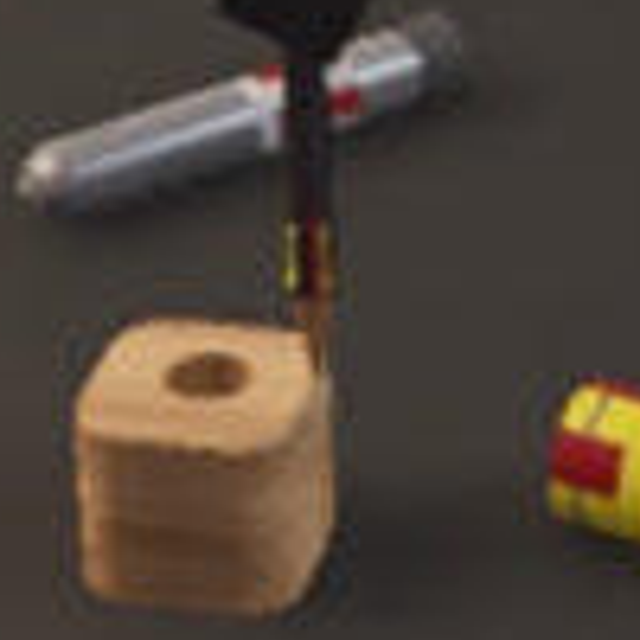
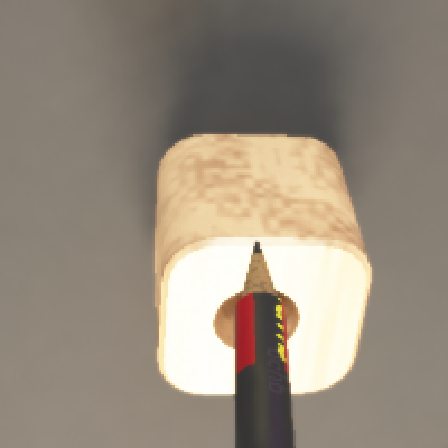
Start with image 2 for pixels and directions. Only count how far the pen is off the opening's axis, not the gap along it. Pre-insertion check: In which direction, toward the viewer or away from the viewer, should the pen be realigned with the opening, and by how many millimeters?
Away from the viewer, 15.7 mm
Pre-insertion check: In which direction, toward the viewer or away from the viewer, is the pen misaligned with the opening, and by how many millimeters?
Toward the viewer, 15.7 mm
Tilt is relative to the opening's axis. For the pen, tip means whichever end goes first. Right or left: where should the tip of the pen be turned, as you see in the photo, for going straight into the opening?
left
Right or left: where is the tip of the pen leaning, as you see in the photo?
right
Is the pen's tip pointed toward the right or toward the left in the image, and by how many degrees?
Toward the right, 4°
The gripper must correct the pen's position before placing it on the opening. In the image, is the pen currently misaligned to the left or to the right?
To the right
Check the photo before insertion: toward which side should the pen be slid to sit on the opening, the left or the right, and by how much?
The left, 1.9 mm
